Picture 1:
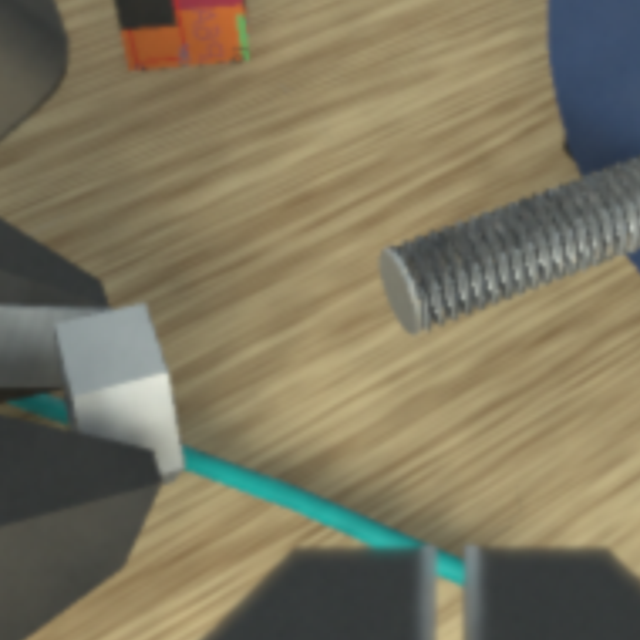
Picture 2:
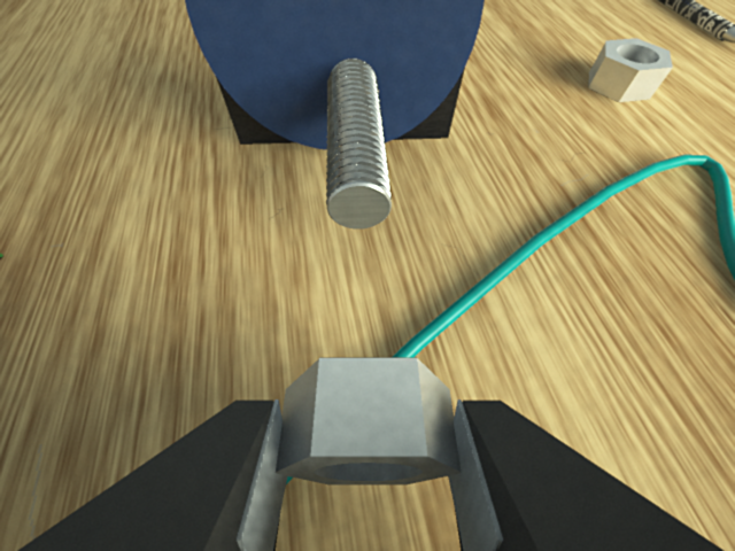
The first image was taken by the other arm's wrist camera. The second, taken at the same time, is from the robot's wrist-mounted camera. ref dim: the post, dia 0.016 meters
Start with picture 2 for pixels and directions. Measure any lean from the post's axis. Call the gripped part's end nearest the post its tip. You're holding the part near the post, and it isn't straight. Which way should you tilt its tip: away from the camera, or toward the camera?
toward
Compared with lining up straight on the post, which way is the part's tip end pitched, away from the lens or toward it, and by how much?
Away from the lens, 6°
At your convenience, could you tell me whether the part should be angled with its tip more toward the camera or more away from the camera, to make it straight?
Toward
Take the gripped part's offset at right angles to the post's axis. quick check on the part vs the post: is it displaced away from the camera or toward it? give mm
away from the camera, 3 mm
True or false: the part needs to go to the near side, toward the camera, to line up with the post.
True
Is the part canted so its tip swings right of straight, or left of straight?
Right
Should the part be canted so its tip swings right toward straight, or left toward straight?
Left
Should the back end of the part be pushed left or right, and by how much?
Right, 3°
